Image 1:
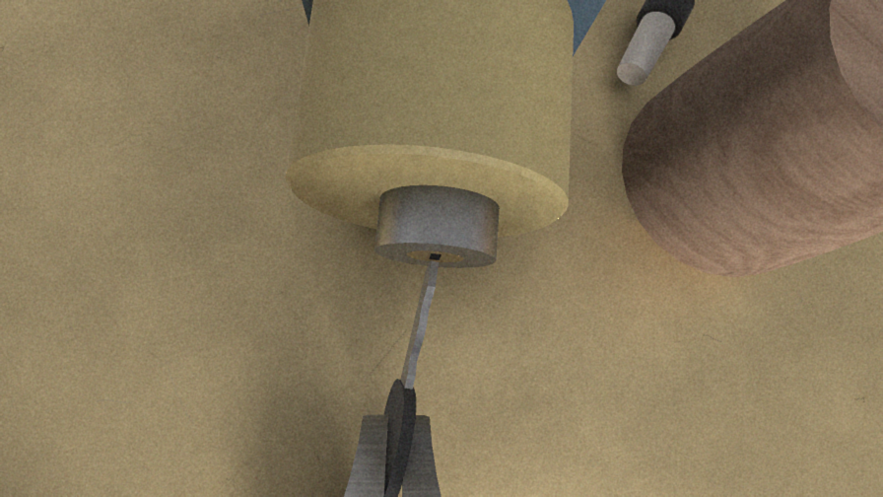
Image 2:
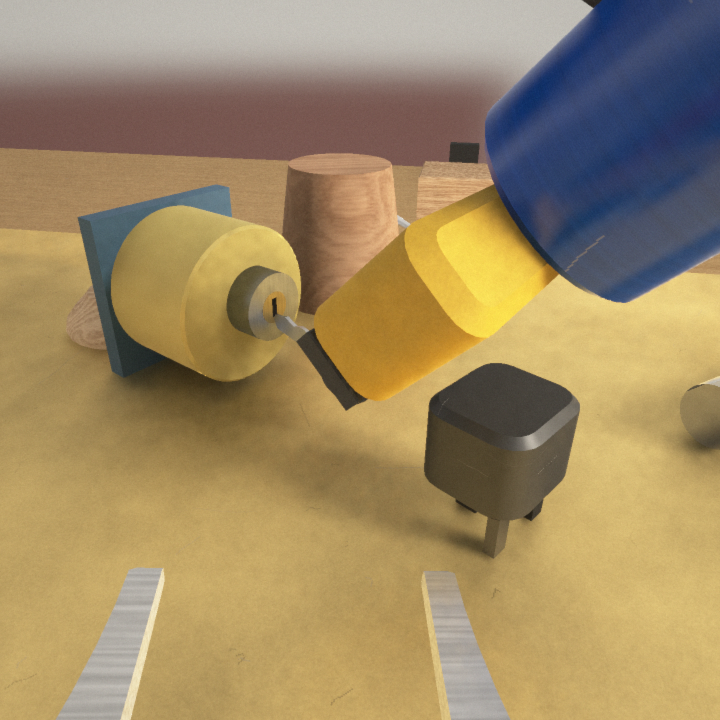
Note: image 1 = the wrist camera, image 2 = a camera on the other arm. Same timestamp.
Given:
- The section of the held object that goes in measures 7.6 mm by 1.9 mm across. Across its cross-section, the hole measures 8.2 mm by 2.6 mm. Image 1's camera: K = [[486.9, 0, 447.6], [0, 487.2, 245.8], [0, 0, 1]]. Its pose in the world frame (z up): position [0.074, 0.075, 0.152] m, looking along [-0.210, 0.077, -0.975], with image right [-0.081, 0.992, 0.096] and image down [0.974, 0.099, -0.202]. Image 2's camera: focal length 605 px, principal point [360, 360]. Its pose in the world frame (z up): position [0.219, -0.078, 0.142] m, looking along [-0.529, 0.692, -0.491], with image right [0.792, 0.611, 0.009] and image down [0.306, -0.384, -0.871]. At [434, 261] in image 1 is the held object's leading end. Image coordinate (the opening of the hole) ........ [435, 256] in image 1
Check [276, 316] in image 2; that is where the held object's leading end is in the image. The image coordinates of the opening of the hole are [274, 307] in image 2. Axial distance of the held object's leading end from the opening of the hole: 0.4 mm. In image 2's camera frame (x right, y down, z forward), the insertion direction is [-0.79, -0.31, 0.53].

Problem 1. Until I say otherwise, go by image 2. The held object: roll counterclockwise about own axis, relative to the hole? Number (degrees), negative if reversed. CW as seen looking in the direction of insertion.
-9

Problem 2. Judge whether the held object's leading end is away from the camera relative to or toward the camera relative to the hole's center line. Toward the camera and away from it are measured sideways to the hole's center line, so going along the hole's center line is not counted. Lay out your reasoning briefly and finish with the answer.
Image 2: tip at [276, 316], hole at [274, 307]
Image 1: tip at [434, 261], hole at [435, 256]
Let g be the gap along the axis, d the offset away from image 2's camera, and s the offset downward in image 2
s ≈ 3.4 mm
In image 2 it looks 2.0 mm out along the axis: 0.75 g + 0.66 d - 0.01 s = 2.0
In image 1 it looks 0.0 mm across the axis (right is positive): 0.8 d - 0.6 s = 0.0
Solving: g = 0.5 mm, d = 2.6 mm
=> away

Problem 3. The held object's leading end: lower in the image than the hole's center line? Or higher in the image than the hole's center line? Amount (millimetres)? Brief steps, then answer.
Tip at [276, 316], hole at [274, 307]
Gap along the axis ≈ 0.4 mm
Pushed straight in, it lands at [275, 316]
Its miss has a component of 8.3 px down in the image
Scale that way ≈ 2.42 px/mm
Offset = 8.3 / 2.42 = 3.4 mm
=> lower, 3.4 mm

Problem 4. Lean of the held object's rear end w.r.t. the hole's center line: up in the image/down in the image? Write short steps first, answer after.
Tip at [276, 316]
10 mm back along its center line: [291, 327]
If it were straight, that would be at [293, 323]
The difference has a component of 4.8 px down in the image
At about 2.46 px/mm, that's 4.8 / 2.46 = 2.0 mm
Its rear end leans asin(2.0 / 10) = 12° that way, so its tip points up in the image
=> down

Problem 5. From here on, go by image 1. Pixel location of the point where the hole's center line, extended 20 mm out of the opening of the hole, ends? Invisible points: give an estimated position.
[427, 342]

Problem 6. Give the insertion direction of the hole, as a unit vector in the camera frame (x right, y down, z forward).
[0.08, -0.97, 0.21]

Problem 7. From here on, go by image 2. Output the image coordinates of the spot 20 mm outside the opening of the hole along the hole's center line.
[310, 320]

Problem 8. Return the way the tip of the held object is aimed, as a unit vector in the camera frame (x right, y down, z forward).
[-0.69, -0.48, 0.54]

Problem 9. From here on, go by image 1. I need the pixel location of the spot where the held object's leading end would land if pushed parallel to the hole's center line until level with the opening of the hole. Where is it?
[434, 259]

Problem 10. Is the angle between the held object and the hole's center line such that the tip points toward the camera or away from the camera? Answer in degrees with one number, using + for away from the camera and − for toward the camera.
-8
